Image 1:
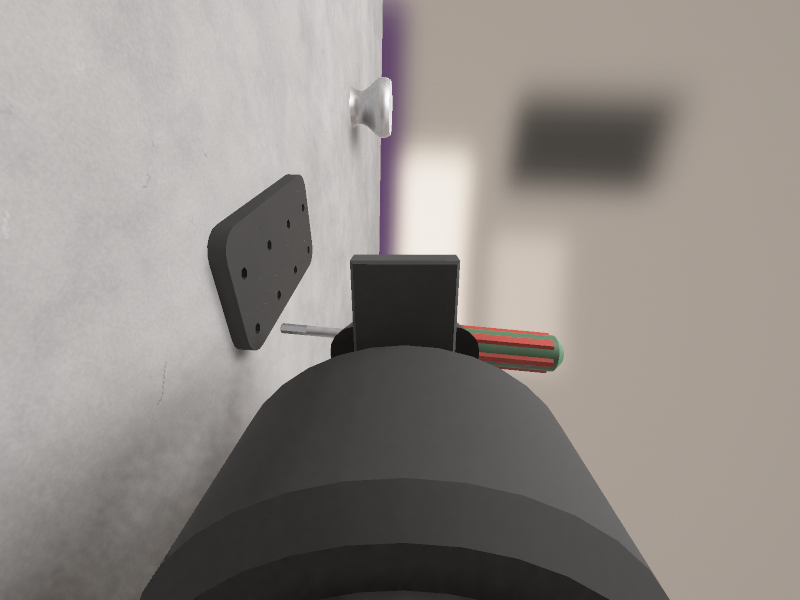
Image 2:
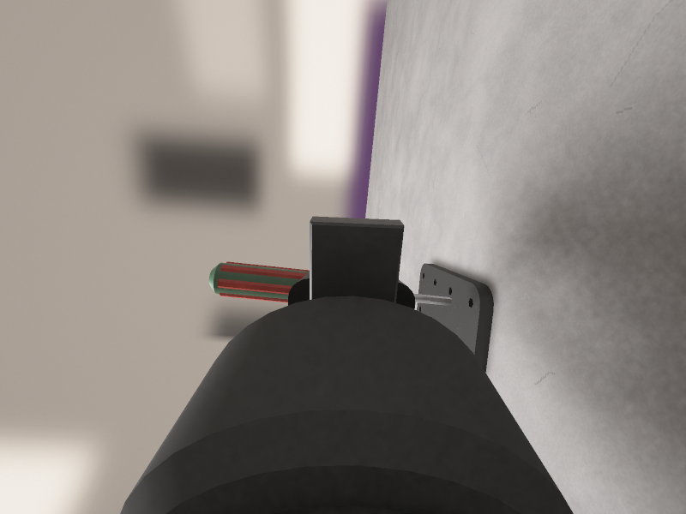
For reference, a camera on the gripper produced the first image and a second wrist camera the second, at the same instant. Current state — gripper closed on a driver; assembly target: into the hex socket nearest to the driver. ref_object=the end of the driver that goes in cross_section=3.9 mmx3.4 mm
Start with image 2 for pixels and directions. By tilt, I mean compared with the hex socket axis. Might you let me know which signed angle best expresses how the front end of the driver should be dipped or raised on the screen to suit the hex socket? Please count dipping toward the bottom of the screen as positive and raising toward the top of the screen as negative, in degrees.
-2°
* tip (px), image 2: (450, 301)
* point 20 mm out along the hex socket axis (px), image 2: (427, 300)
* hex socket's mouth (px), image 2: (470, 302)
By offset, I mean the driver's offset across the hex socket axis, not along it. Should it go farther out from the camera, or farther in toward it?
Farther in toward the camera, 0.8 mm.
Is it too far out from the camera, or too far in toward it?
Too far out from the camera, 0.8 mm.
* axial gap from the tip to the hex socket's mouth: 9.2 mm
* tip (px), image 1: (281, 328)
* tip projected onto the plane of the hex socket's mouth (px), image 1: (258, 326)
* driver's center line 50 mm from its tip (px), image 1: (410, 340)
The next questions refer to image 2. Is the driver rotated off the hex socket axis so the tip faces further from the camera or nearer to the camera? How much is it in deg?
further, 2 degrees
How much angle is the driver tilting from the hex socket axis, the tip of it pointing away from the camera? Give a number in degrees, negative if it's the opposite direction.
2
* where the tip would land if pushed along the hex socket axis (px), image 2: (470, 302)
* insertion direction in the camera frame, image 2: [1.00, 0.06, 0.03]
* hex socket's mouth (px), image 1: (257, 328)
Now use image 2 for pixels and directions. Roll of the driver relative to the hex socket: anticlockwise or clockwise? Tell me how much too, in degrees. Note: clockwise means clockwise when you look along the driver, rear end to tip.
Unclear from this view: probably between 34 degrees clockwise and 6 degrees clockwise. I'd look again from closer, or from another side.
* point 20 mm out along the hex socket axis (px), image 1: (309, 330)
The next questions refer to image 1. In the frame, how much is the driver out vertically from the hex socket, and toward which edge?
0.6 mm, toward the top edge
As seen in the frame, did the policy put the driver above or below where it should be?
Above
